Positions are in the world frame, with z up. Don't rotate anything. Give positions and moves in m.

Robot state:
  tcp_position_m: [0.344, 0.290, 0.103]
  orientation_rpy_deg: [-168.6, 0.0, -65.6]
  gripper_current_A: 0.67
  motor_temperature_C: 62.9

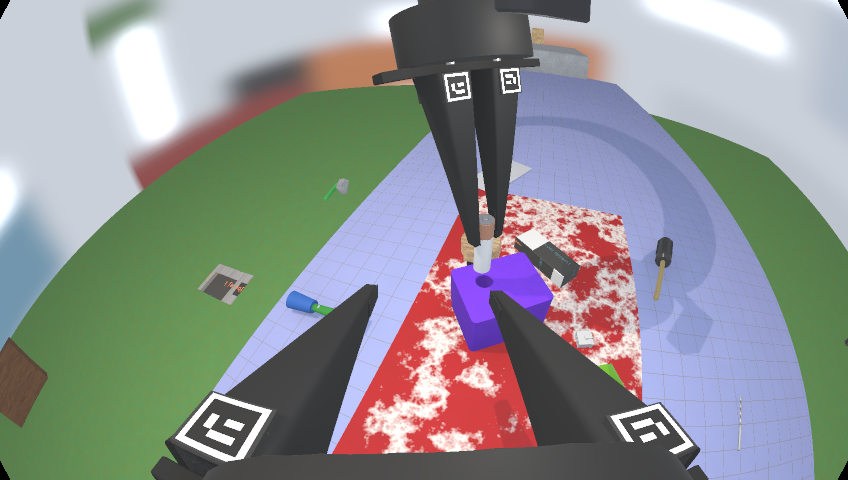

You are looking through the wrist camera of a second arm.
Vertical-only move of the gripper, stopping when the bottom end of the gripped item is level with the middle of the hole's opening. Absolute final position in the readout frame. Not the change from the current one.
[0.344, 0.290, 0.081]
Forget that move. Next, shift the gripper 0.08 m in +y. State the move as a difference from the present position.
[0.000, 0.080, 0.000]
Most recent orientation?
[-168.6, 0.0, -65.6]
